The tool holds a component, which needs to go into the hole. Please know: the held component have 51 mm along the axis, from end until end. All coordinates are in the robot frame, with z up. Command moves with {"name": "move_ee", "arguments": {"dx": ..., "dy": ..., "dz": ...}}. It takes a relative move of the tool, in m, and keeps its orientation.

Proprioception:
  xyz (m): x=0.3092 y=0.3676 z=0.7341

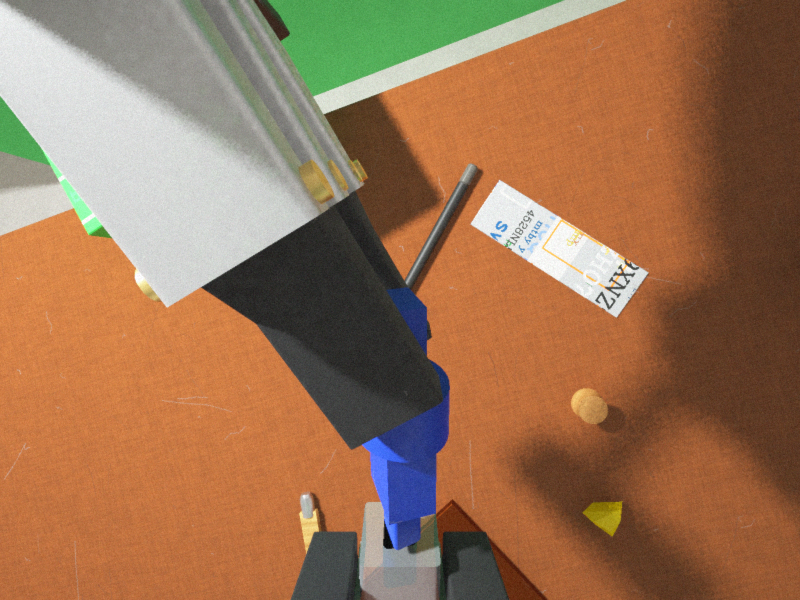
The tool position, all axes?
x=0.3092 y=0.3676 z=0.7341
